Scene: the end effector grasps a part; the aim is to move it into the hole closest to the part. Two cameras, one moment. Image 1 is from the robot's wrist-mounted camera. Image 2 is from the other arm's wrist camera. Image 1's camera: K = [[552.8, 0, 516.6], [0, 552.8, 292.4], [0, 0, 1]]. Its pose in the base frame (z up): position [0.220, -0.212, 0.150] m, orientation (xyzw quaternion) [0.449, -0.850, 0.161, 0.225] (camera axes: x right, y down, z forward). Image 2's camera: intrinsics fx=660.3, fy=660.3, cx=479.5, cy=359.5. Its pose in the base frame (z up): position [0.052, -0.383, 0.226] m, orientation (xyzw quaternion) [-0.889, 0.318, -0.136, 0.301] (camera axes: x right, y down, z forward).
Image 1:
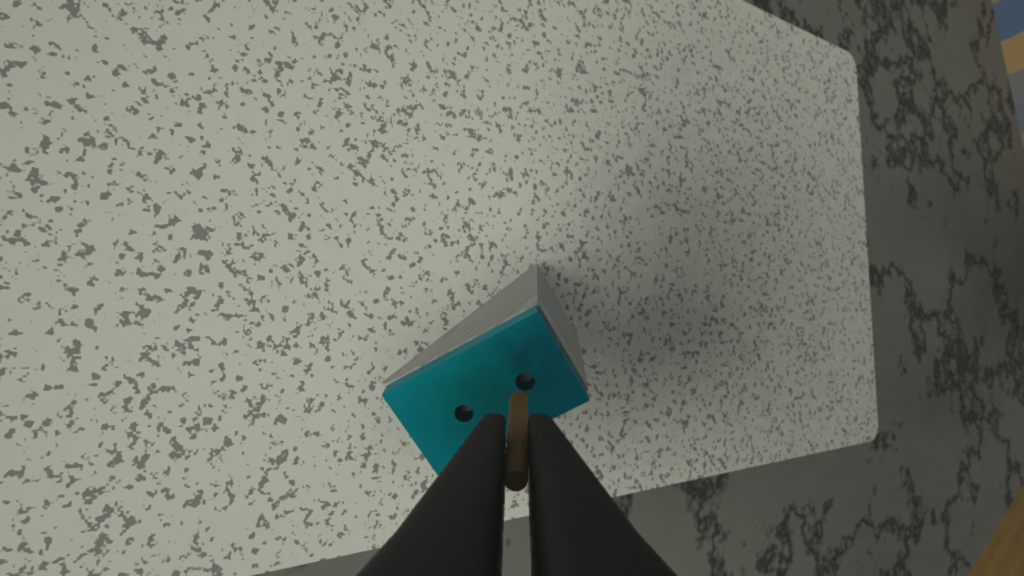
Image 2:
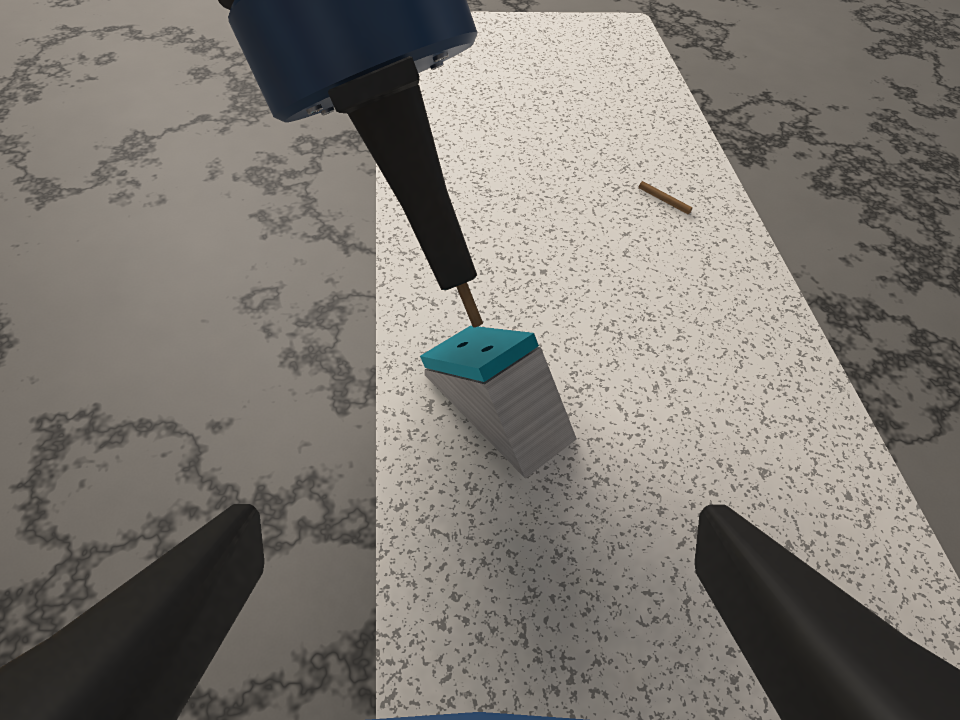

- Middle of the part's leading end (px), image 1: (518, 399)
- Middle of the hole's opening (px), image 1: (525, 381)
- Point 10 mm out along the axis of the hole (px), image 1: (525, 400)
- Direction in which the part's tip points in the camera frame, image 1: [0.02, -0.28, 0.96]
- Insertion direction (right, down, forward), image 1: [0.01, -0.28, 0.96]
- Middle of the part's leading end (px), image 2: (477, 324)
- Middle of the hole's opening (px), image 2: (487, 348)
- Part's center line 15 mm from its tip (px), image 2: (463, 289)
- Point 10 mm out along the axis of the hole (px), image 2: (477, 325)
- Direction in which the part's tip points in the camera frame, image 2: [0.36, 0.87, 0.33]
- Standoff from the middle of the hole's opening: 0.98 cm
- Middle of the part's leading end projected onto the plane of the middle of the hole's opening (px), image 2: (487, 347)
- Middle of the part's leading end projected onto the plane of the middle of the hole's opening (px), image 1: (519, 381)
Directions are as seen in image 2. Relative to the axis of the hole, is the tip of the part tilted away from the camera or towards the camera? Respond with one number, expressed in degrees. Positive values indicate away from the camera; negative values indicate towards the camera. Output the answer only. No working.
-0.7
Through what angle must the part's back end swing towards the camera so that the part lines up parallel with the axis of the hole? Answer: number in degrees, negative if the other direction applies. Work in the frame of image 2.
0.7
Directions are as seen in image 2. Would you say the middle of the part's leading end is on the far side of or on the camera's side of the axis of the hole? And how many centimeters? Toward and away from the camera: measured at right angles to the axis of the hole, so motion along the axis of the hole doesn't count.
Far side, 0.15 cm
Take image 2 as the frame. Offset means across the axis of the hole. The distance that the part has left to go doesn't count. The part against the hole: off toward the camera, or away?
away
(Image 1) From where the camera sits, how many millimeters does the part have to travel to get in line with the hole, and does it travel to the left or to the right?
1.5 mm, to the right
